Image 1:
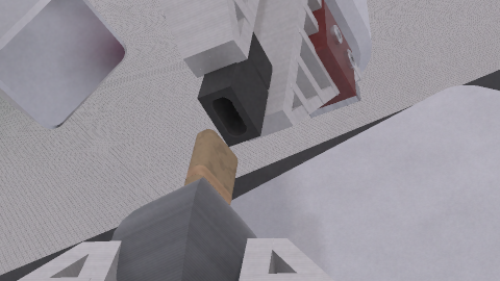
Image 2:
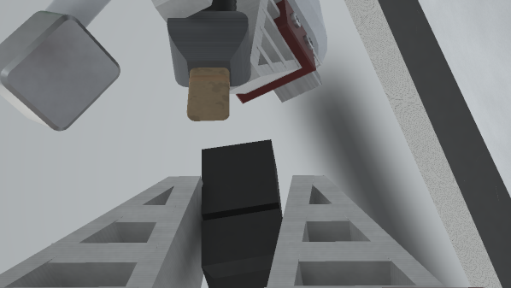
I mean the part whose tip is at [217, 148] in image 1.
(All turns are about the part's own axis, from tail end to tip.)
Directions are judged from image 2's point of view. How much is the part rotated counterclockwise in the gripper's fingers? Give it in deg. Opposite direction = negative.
-28.0
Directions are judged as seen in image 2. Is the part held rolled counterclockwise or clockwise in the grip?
clockwise
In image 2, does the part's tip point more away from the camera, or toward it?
toward
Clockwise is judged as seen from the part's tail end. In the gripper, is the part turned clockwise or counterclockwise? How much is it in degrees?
counterclockwise, 28.0°
